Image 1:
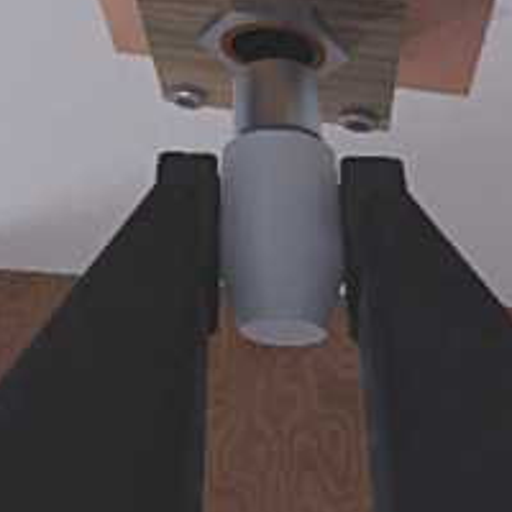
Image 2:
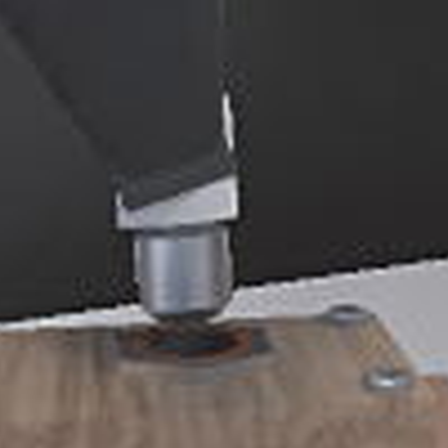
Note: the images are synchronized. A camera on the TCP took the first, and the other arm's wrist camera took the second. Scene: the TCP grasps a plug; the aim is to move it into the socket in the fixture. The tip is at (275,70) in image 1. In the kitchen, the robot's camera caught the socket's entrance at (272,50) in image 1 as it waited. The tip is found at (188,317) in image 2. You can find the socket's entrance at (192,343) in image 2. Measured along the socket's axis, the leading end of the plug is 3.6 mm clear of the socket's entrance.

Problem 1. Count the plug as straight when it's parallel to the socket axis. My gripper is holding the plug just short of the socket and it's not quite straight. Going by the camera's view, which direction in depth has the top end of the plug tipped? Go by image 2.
Away from the camera
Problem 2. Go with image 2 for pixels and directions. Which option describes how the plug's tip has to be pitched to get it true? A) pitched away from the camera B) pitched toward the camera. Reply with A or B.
A
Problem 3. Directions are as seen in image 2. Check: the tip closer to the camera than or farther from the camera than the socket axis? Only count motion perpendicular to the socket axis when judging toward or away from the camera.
Farther
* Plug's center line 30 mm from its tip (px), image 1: (281,275)
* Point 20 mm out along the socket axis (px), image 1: (258,175)
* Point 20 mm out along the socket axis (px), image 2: (188,205)
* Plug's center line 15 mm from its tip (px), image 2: (178,212)
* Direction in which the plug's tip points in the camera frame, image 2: [0.10, 0.97, 0.21]
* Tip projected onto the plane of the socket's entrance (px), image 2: (189,341)
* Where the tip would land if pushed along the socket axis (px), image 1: (278,49)
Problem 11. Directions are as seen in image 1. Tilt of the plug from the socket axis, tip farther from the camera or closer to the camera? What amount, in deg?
Farther, 4°
